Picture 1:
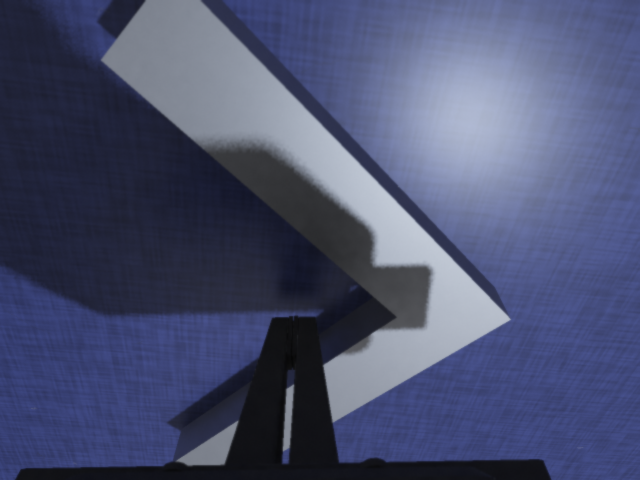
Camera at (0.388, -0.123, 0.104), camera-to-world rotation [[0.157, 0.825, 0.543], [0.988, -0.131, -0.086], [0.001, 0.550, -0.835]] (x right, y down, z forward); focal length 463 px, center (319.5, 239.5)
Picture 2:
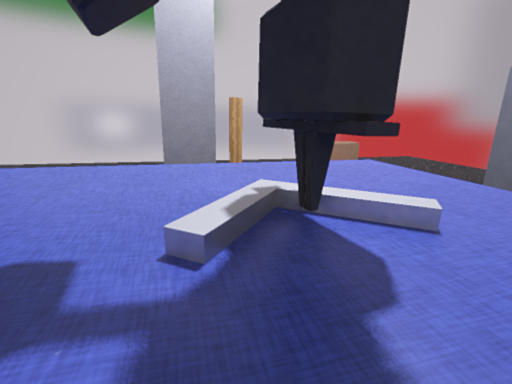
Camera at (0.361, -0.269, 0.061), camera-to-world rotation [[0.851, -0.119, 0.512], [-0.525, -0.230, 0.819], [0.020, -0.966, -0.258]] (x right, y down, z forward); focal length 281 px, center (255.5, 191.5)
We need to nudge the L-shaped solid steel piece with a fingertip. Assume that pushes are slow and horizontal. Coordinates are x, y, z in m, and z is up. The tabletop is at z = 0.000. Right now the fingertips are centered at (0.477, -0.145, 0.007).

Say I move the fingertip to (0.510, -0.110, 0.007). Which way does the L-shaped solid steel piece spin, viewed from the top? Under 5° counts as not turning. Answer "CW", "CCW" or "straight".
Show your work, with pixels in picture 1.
The push goes from (294, 322) to (423, 384).
In picture 1, it goes mostly right.
The center of mass is at (315, 308).
The push's line passes below the center of mass.
Pushing right, below the center of mass, turns it counterclockwise.
Answer: CCW
